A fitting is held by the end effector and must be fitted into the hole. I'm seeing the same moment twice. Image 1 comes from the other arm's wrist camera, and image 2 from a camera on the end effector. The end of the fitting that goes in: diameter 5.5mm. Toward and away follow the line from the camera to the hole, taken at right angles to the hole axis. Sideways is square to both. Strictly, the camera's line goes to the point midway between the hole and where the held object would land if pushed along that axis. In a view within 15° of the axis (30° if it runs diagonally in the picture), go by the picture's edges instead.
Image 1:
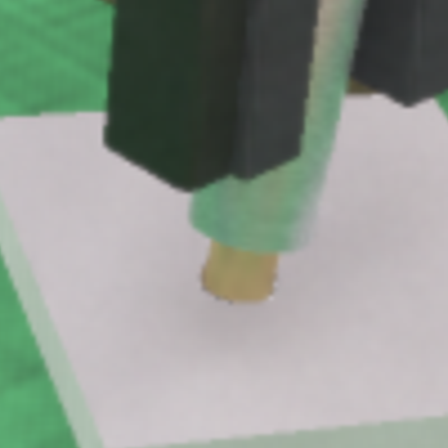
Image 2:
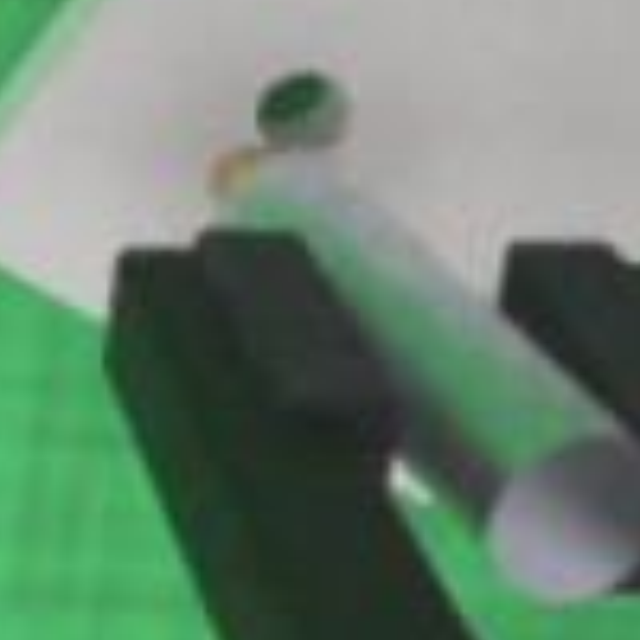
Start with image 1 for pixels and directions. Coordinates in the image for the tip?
(236, 287)

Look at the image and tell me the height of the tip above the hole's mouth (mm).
3

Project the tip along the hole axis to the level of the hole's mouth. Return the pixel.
(233, 317)

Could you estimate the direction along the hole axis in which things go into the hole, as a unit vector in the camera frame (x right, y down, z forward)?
[-0.13, 0.83, 0.54]

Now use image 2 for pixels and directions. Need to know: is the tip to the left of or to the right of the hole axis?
Left

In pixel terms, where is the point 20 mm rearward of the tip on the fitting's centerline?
(406, 343)

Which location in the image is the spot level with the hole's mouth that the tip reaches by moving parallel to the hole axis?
(233, 160)

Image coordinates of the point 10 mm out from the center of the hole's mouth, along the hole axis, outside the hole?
(353, 192)

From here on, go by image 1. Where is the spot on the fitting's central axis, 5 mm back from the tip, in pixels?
(249, 230)

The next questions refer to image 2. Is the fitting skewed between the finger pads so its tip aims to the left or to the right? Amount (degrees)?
9 deg left

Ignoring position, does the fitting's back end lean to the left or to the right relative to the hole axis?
Right

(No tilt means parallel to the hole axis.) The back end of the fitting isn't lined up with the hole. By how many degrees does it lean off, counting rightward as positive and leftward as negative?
+9°

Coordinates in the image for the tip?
(245, 181)

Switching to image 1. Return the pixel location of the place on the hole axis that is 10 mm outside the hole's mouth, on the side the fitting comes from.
(250, 173)

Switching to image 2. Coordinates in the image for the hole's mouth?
(303, 116)

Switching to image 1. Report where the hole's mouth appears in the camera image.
(238, 279)
